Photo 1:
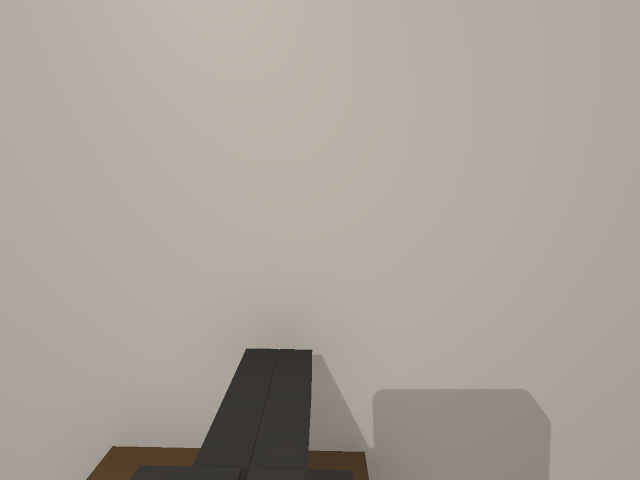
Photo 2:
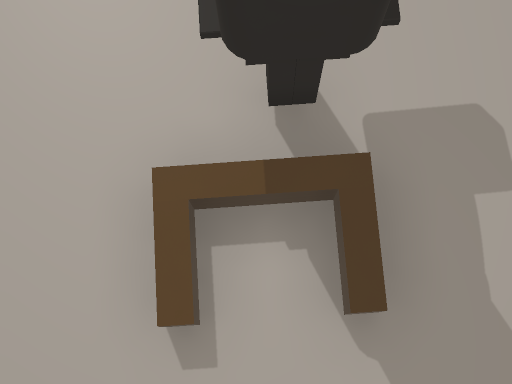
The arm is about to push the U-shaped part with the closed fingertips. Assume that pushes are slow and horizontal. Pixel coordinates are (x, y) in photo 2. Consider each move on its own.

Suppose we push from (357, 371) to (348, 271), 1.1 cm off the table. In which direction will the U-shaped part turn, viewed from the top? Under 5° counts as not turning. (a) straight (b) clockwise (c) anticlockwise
c

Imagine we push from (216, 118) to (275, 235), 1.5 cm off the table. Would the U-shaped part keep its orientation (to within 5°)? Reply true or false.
true

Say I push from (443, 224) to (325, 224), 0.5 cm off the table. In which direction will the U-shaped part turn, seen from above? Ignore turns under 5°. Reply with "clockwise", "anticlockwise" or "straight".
straight
